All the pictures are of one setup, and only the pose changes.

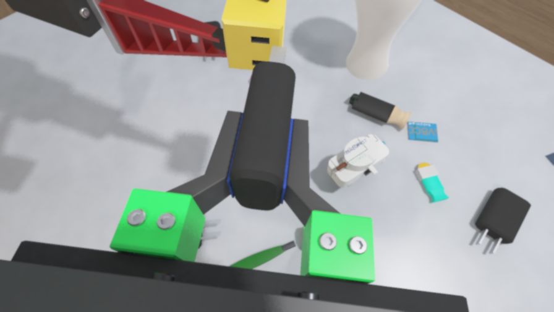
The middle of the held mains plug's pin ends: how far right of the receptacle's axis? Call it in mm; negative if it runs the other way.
8.5
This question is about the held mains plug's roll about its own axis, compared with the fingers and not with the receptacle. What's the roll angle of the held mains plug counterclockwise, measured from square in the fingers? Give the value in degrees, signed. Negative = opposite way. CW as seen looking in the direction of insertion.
0
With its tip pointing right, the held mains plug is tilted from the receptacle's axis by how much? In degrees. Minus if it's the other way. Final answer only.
2
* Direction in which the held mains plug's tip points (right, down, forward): [0.11, -0.87, 0.49]

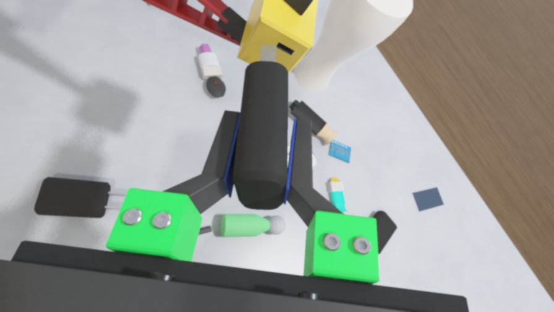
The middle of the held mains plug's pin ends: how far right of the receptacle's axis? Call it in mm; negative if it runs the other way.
-4.1
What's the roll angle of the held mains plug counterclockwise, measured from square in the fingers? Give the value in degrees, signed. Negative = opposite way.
1
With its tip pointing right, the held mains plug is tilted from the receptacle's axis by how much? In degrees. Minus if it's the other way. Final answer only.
-6
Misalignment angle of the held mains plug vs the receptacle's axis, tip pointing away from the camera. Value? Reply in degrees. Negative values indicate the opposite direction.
2
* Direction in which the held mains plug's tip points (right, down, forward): [0.02, -0.88, 0.48]

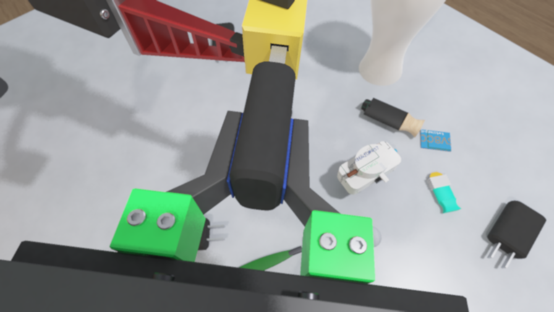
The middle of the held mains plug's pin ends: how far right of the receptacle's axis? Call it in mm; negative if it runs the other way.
0.0
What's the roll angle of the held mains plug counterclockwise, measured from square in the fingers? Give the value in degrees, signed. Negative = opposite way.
0
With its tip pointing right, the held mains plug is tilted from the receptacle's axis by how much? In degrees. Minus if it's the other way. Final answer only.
0
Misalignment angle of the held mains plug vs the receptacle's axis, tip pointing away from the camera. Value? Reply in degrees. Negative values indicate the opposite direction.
0
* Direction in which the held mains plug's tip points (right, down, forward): [0.11, -0.87, 0.49]

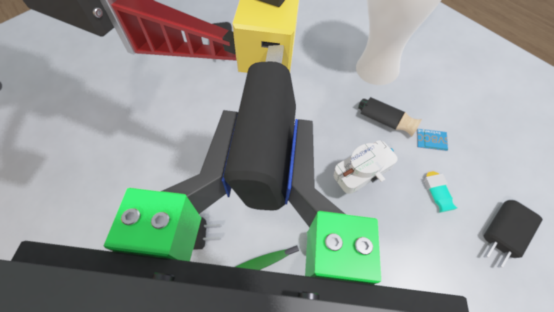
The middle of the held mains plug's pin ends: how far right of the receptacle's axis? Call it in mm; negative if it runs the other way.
3.8
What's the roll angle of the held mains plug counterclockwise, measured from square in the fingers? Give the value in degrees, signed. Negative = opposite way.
12
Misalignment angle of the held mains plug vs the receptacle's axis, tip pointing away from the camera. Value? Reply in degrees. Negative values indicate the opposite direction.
-1
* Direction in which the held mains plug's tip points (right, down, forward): [0.11, -0.87, 0.47]

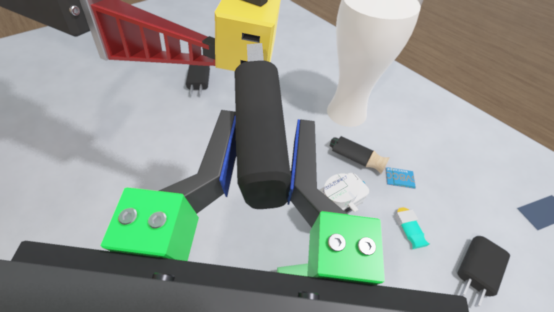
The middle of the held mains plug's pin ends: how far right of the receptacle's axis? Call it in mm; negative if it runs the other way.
3.2
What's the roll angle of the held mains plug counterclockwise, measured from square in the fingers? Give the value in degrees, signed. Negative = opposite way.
4
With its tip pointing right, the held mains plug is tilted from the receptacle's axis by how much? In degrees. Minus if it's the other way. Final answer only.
-14
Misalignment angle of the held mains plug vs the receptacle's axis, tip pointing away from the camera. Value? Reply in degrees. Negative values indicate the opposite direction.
-10
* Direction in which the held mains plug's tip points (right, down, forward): [-0.10, -0.88, 0.46]

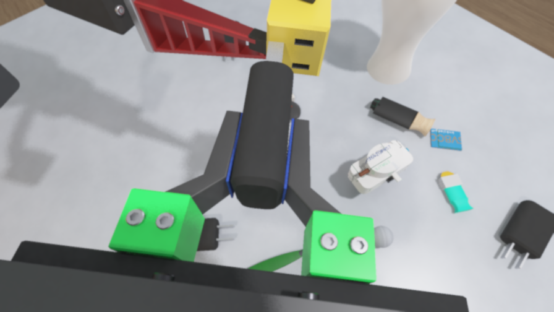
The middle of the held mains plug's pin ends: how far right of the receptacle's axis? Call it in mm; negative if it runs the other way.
-11.3
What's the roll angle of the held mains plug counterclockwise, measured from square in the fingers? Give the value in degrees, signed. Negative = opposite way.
0
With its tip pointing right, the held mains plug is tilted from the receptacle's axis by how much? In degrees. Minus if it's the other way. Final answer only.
-2
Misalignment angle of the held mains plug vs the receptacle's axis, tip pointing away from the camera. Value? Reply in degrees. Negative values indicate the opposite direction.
-4
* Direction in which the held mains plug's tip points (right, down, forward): [0.09, -0.90, 0.42]

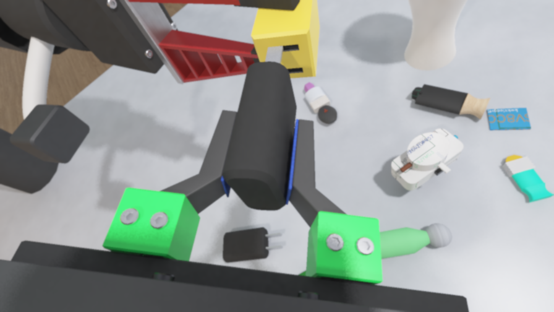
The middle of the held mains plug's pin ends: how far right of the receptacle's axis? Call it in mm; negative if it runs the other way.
-6.0
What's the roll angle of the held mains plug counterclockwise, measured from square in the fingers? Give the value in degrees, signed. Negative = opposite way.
14
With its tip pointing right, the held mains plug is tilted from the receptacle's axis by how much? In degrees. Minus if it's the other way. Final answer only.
0
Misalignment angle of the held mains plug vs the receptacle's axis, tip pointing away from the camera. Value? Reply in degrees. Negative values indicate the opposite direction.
0
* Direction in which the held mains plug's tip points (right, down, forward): [0.11, -0.87, 0.49]

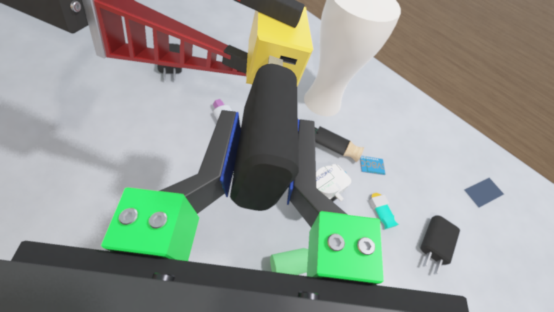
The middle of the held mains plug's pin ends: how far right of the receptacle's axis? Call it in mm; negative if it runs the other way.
-5.9
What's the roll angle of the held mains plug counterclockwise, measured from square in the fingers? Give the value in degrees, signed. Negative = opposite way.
-16
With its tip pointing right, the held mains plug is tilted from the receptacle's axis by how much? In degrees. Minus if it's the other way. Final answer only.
3
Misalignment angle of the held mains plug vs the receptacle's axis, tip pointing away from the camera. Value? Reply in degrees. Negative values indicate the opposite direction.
2
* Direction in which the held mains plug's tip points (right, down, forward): [0.02, -0.78, 0.63]
